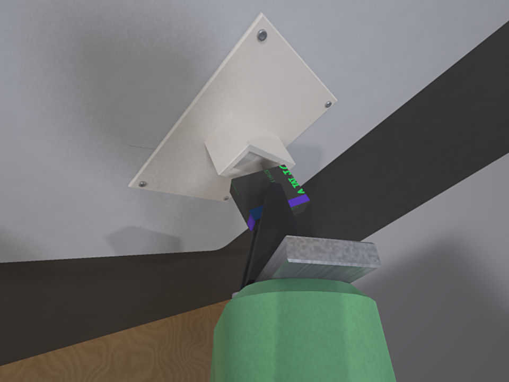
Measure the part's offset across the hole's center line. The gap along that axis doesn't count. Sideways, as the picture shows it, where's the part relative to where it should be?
Too far left
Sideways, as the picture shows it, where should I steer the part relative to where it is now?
Further right
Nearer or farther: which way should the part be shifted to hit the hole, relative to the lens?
Farther
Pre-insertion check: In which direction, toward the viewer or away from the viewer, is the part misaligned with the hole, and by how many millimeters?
Toward the viewer, 7 mm
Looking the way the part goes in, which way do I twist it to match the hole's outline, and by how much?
Clockwise, 36°
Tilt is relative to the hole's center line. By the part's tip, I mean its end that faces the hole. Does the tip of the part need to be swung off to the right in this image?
Yes.
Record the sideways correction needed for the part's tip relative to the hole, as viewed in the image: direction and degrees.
Right, 4°
